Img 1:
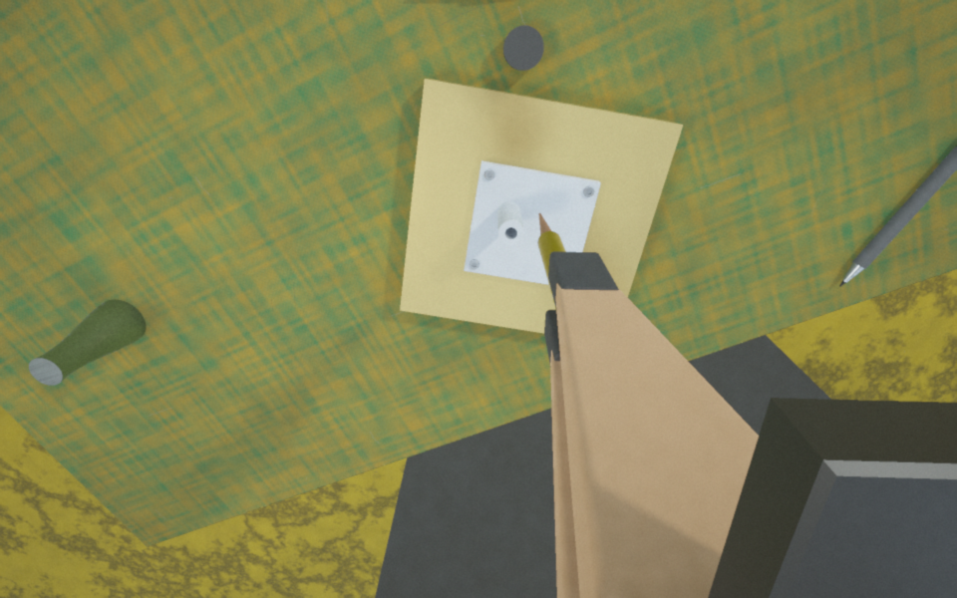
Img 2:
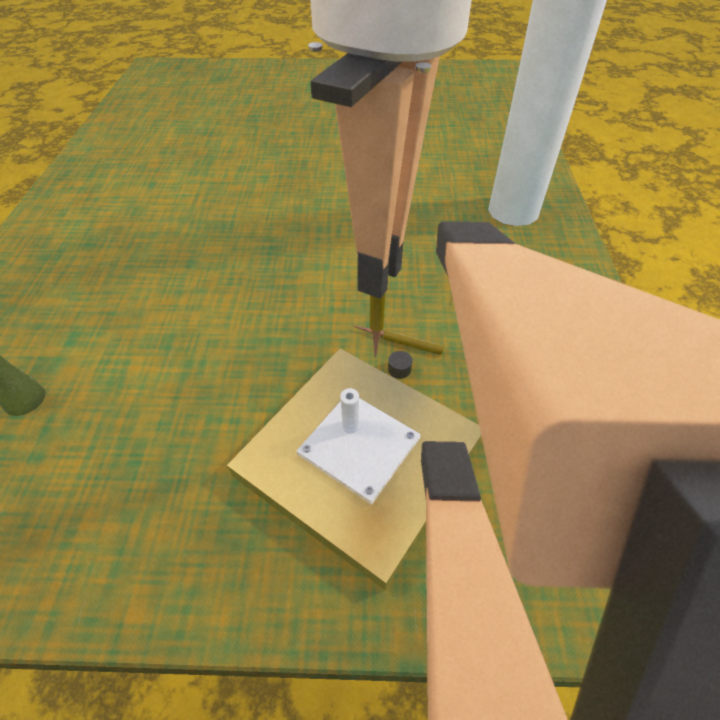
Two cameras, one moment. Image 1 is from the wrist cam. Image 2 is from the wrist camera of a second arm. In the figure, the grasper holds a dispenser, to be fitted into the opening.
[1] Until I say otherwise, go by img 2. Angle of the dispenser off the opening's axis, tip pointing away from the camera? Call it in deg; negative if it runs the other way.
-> +4
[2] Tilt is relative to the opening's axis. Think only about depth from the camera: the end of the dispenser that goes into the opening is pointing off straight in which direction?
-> Away from the camera
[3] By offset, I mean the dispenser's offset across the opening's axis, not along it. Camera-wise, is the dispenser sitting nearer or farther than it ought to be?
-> farther
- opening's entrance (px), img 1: (511, 233)
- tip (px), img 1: (539, 214)
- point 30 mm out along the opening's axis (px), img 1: (513, 253)
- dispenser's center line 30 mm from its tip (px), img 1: (548, 240)
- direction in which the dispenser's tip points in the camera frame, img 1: [0.00, -0.48, 0.88]
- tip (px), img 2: (375, 356)
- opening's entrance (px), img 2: (349, 396)
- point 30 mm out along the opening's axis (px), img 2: (348, 369)
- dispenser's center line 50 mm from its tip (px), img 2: (377, 306)
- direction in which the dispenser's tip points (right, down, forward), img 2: [0.00, 0.57, 0.82]
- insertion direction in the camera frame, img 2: [0.01, 0.63, 0.78]
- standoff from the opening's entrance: 29 mm
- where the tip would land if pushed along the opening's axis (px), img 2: (374, 383)
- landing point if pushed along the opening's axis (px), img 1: (534, 197)
